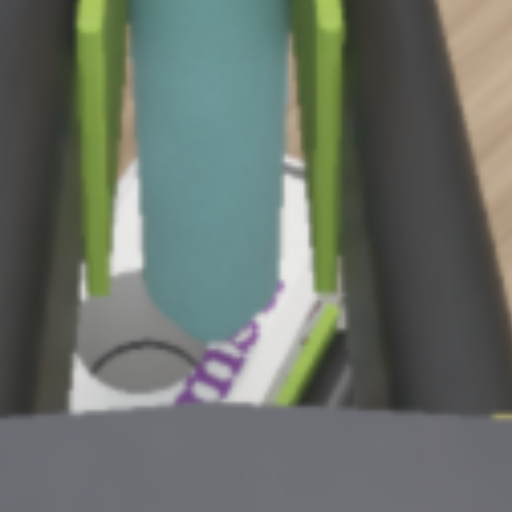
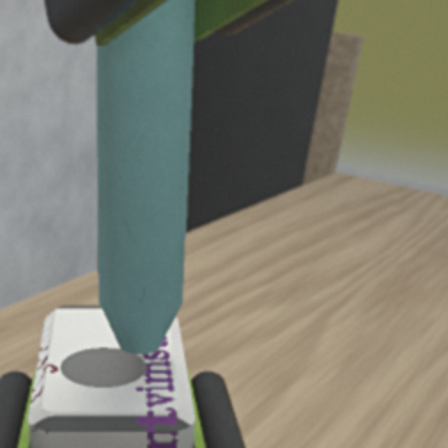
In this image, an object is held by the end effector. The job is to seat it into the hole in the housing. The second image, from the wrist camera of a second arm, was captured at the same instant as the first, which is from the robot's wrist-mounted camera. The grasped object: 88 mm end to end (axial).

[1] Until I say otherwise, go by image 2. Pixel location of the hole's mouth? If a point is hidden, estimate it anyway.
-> (103, 366)

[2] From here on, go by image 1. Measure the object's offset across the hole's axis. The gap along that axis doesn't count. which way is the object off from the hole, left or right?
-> right

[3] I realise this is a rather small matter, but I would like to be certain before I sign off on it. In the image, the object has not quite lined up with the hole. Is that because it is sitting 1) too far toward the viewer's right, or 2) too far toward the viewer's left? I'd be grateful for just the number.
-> 1

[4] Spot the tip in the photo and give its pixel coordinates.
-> (211, 311)

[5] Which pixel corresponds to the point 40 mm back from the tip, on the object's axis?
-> (210, 62)

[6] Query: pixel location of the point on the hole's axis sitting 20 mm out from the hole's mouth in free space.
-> (135, 216)

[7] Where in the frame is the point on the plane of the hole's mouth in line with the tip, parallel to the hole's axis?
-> (212, 321)

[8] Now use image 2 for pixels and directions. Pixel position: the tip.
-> (139, 344)

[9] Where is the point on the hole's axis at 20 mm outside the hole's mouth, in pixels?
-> (102, 245)

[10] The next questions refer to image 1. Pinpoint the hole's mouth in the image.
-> (141, 329)

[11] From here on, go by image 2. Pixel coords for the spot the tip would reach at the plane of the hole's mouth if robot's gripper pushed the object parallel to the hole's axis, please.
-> (139, 355)

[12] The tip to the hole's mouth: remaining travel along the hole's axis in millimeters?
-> 1.9 mm
